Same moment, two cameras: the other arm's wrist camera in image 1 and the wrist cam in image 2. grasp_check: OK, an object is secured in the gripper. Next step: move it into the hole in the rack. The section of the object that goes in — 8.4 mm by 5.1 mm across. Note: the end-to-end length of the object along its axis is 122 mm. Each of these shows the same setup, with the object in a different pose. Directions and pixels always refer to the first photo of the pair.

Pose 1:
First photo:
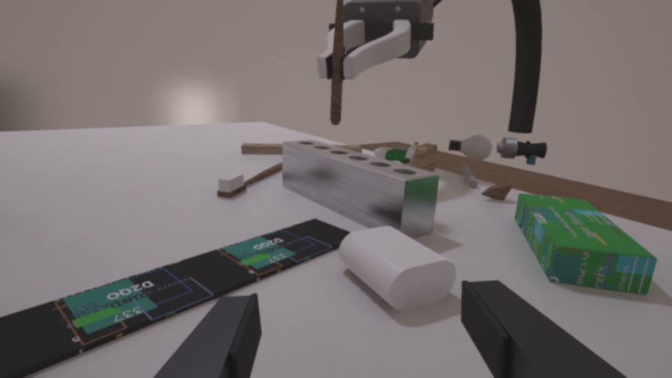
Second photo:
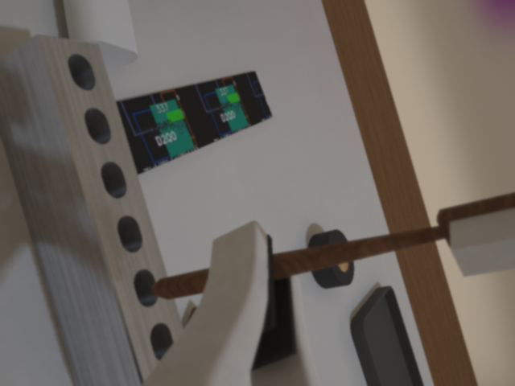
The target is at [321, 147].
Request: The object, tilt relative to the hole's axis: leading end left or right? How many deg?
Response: 0 degrees
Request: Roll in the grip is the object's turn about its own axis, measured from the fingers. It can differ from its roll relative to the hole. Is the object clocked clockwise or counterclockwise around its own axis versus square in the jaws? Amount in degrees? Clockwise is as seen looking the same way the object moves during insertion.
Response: 0 degrees
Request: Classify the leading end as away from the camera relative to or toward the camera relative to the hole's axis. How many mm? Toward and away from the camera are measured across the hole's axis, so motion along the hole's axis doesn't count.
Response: Away, 6.8 mm
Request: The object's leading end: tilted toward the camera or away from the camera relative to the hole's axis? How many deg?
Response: 0 degrees
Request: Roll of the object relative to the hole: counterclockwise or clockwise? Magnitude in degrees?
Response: Counterclockwise, 33 degrees
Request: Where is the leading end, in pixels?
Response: [335, 124]
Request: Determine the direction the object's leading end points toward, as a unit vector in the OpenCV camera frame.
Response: [-0.04, 0.96, 0.28]

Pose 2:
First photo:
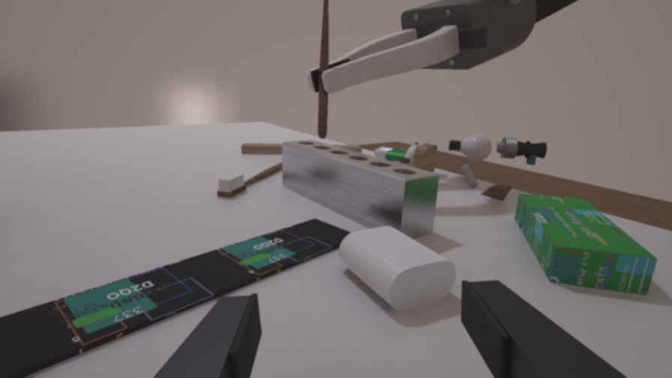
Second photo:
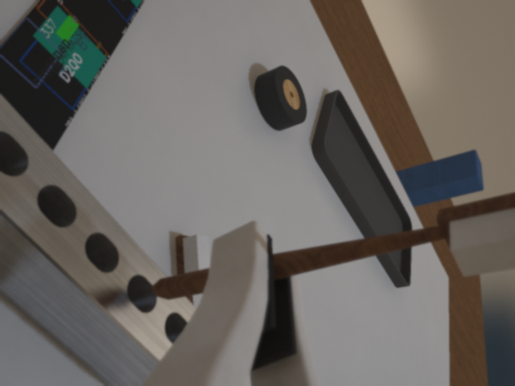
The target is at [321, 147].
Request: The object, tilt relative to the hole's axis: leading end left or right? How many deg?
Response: 0 degrees
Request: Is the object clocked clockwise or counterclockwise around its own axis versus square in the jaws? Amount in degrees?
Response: 0 degrees
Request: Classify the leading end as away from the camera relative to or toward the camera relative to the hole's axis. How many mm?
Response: 0.0 mm
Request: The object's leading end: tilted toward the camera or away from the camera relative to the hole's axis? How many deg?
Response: 0 degrees
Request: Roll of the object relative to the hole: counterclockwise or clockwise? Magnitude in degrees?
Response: 0 degrees
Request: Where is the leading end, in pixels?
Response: [322, 138]
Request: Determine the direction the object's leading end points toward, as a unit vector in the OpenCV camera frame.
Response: [-0.04, 0.96, 0.28]

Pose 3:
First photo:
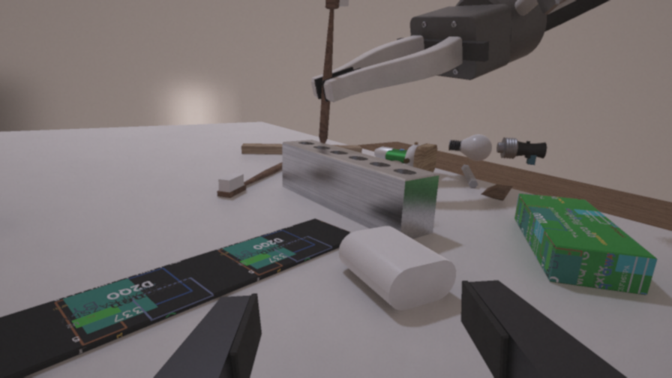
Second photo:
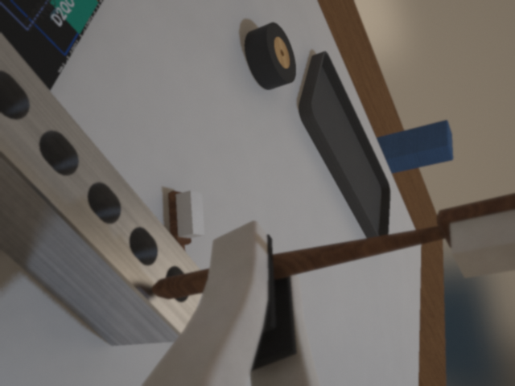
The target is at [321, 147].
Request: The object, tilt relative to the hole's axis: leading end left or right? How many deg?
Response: Left, 2 degrees
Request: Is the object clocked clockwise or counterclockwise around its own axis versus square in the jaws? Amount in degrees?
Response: Counterclockwise, 4 degrees
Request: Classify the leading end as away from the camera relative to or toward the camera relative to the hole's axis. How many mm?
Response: Away, 15.7 mm
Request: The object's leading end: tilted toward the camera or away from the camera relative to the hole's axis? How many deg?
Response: Away, 4 degrees
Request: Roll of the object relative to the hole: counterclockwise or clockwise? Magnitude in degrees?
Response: Counterclockwise, 1 degree
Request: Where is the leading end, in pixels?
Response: [322, 142]
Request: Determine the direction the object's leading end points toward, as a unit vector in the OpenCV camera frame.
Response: [-0.08, 0.94, 0.33]

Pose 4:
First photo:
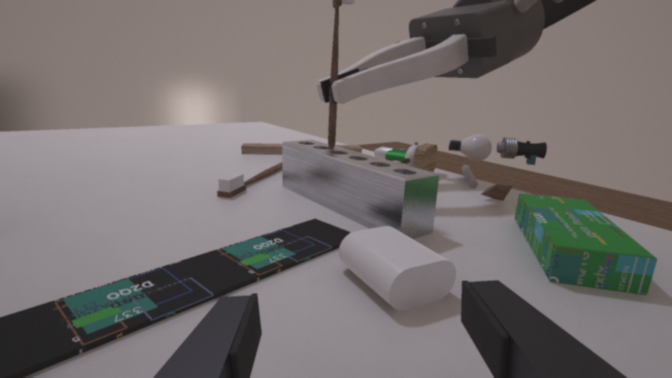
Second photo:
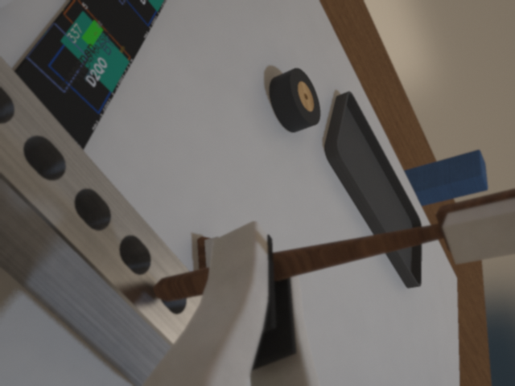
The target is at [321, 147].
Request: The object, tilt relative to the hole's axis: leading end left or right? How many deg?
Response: 0 degrees
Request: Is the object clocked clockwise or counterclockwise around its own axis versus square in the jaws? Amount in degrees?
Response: Clockwise, 24 degrees
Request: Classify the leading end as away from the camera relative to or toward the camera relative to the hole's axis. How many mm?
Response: Toward, 3.3 mm
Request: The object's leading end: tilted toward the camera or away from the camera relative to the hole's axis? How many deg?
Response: 0 degrees
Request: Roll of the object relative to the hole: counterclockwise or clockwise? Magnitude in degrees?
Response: Clockwise, 24 degrees
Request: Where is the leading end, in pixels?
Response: [331, 148]
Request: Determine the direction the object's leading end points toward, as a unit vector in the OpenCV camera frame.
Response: [-0.04, 0.96, 0.28]

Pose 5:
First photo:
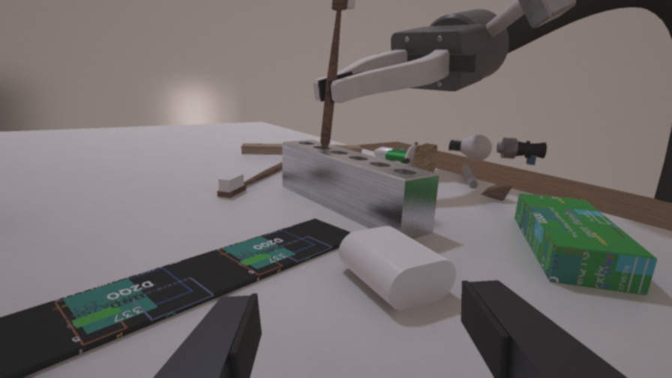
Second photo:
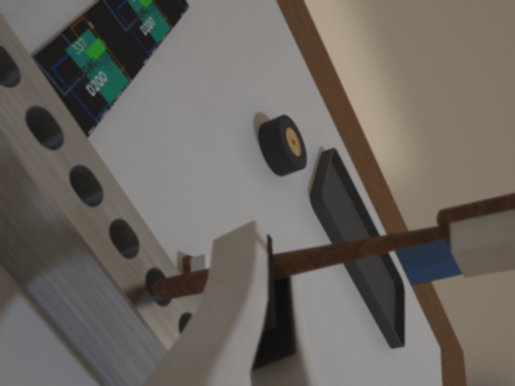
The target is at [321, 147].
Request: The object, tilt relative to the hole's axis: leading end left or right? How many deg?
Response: Left, 4 degrees
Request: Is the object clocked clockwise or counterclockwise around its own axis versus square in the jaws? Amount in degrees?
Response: Counterclockwise, 3 degrees
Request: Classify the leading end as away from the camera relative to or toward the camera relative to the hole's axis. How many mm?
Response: Away, 1.2 mm
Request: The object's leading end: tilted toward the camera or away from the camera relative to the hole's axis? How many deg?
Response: Toward, 3 degrees
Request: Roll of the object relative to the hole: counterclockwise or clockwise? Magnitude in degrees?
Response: Counterclockwise, 12 degrees
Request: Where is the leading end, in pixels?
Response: [324, 147]
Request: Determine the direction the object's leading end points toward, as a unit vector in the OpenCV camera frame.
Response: [-0.11, 0.97, 0.22]

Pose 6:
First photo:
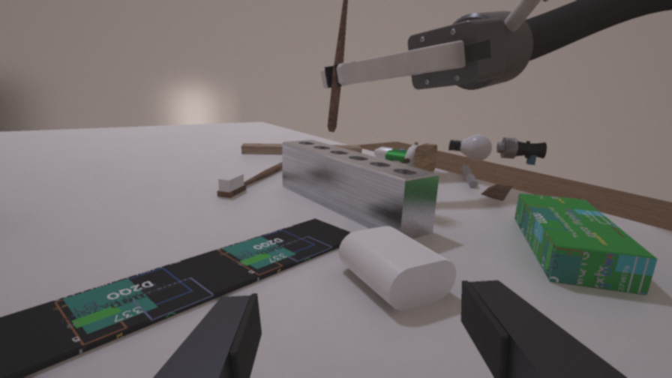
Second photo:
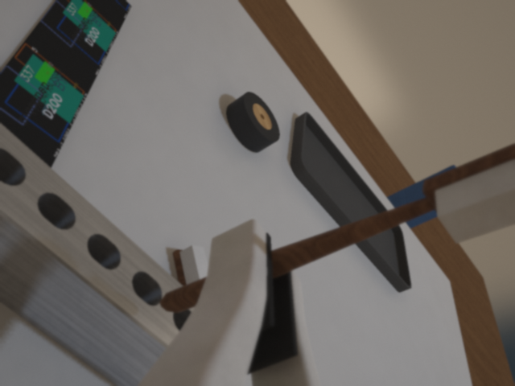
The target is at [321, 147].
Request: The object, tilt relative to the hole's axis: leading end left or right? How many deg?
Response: Left, 4 degrees
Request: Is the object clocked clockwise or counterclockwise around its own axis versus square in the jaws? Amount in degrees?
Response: Counterclockwise, 1 degree
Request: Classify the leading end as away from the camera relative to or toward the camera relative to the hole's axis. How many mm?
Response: Away, 8.6 mm
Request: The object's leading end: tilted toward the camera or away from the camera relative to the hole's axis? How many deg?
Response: Toward, 4 degrees
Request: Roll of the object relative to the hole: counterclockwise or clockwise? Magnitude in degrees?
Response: 0 degrees
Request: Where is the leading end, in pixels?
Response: [331, 131]
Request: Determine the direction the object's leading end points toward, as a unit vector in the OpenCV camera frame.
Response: [-0.11, 0.97, 0.21]
